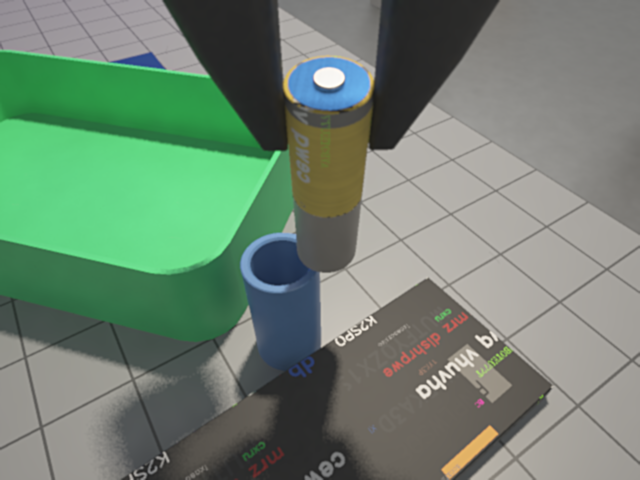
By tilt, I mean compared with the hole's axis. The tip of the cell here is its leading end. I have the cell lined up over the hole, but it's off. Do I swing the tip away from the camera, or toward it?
Toward the camera.
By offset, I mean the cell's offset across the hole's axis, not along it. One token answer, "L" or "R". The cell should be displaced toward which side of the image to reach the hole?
L
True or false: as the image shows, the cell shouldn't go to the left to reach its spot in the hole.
False
